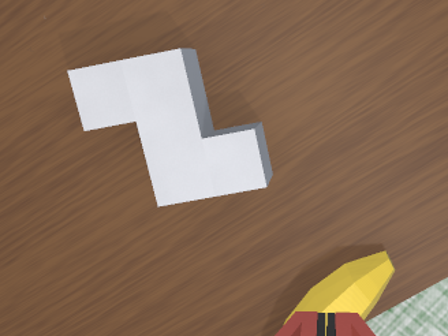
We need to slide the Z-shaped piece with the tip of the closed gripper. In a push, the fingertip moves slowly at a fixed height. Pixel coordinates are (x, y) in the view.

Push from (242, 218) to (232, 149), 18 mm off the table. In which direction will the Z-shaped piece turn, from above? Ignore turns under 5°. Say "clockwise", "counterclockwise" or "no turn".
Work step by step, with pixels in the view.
In the view, it goes mostly up.
The center of mass is at (177, 126).
The push's line passes right of the center of mass.
Pushing up, right of the center of mass, turns it counterclockwise.
Answer: counterclockwise
